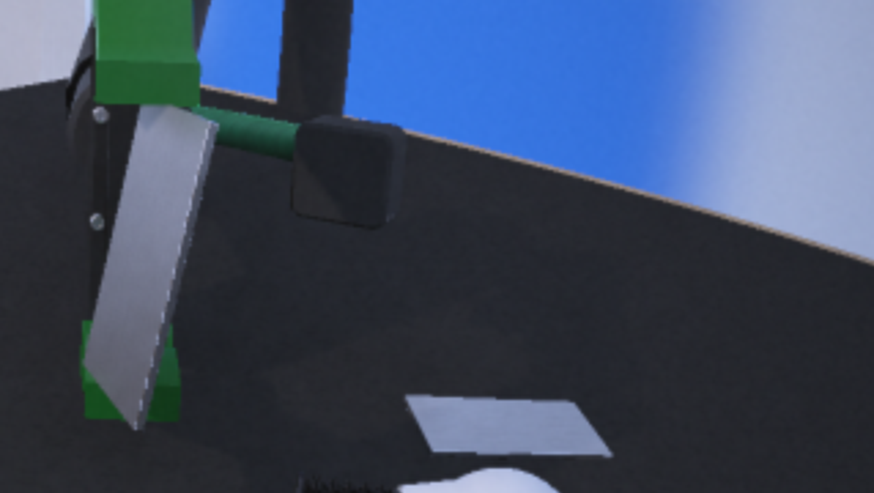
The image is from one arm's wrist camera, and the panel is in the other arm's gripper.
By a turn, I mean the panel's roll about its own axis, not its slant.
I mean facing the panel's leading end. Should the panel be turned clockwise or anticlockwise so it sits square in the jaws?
anticlockwise
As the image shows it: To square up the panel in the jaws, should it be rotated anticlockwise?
yes
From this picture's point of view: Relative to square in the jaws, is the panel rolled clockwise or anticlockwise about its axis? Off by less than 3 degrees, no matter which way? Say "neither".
clockwise
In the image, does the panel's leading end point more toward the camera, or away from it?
toward
